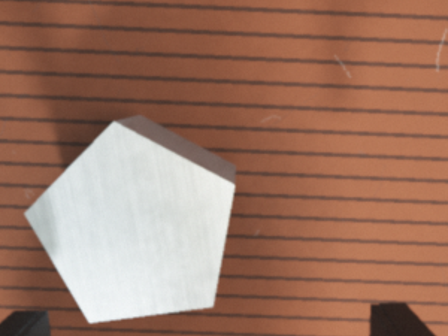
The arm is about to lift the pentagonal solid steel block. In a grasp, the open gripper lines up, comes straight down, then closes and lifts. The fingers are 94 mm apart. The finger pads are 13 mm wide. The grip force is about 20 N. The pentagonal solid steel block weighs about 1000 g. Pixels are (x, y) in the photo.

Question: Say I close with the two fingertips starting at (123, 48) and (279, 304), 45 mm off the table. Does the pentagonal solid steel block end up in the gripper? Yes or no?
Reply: No
